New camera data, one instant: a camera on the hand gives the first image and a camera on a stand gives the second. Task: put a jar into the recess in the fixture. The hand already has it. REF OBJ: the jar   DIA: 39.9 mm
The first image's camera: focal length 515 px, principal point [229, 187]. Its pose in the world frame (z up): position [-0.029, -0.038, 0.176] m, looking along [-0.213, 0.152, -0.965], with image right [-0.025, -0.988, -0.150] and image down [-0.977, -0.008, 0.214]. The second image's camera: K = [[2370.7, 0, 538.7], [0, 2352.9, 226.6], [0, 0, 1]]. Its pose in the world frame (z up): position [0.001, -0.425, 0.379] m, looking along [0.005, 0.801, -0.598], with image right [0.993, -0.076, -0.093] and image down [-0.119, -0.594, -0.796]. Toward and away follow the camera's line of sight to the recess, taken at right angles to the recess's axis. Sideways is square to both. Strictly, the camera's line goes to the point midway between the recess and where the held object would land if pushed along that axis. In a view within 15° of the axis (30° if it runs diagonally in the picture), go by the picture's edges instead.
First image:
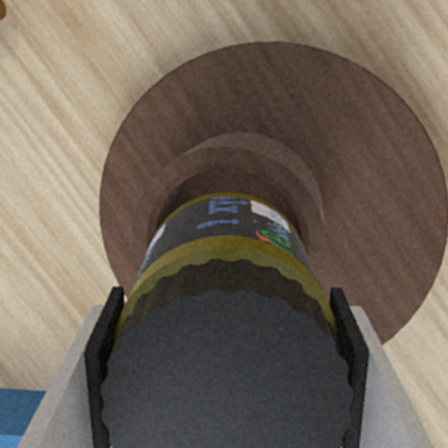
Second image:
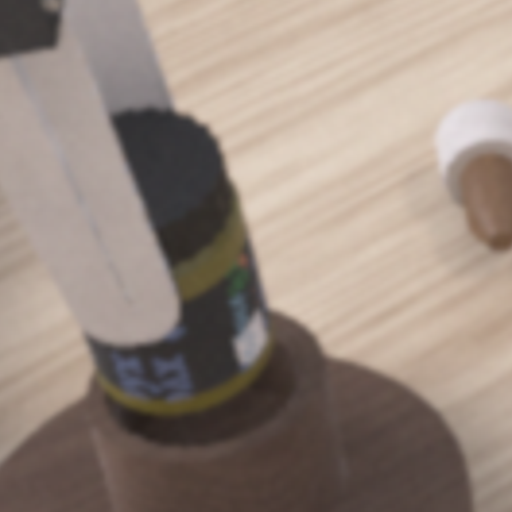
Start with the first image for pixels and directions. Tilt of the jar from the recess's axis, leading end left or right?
left
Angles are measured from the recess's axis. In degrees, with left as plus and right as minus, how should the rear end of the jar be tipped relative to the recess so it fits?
+8°
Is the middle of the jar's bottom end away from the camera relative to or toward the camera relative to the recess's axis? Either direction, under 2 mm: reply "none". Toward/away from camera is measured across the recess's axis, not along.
none
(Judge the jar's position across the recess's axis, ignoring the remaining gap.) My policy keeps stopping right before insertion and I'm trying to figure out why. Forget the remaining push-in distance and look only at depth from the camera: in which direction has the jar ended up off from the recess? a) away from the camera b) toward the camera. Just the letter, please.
a
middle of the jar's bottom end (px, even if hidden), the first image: [226, 266]
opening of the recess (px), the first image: [226, 243]
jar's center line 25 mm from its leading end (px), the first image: [226, 311]
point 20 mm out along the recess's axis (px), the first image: [213, 270]
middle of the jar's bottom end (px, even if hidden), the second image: [185, 349]
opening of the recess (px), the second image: [205, 379]
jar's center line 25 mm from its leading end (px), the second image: [162, 273]
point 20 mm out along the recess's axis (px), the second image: [189, 310]
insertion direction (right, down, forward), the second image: [0.09, 0.80, 0.60]
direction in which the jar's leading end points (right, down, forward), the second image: [0.09, 0.69, 0.72]
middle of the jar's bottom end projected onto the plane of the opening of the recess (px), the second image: [194, 385]
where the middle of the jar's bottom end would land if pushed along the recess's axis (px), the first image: [232, 252]
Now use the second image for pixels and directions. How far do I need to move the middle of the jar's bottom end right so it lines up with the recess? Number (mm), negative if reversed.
2.8
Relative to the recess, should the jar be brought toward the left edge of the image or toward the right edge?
It should be brought toward the right edge.
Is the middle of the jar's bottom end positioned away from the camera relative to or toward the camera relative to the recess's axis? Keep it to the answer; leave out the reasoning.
toward
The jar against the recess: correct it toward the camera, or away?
away
